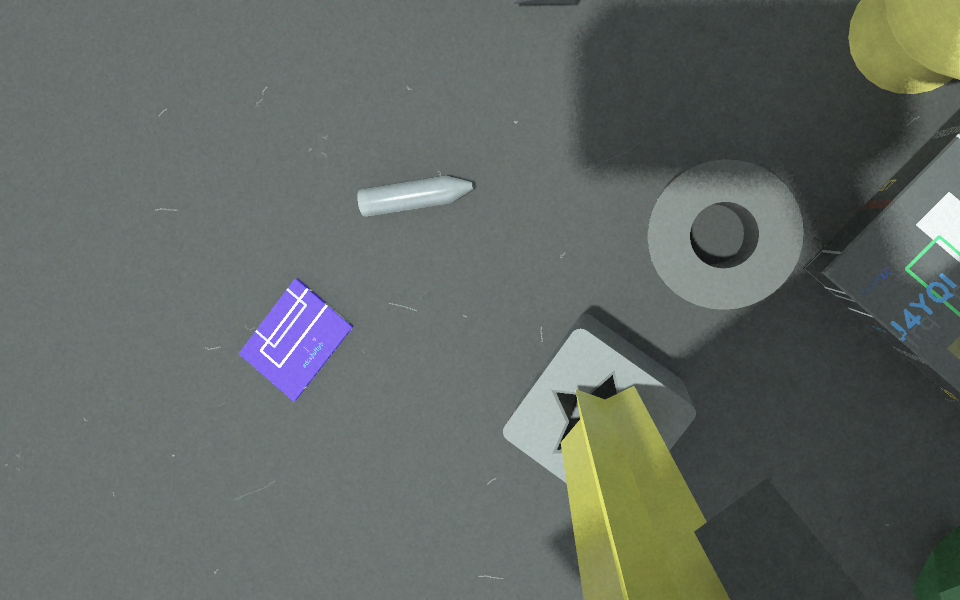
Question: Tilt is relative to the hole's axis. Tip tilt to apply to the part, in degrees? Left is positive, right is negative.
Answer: -7°
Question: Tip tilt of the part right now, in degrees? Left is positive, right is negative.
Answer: +7°
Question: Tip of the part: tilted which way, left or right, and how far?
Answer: 7° to the left
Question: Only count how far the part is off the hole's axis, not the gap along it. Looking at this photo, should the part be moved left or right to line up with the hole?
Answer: It should be moved left.
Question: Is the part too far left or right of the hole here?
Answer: right
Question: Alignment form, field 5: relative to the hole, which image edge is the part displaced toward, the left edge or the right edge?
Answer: Right edge
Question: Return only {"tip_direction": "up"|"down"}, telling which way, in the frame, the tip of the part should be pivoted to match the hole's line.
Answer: {"tip_direction": "down"}
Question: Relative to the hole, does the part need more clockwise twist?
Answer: No.
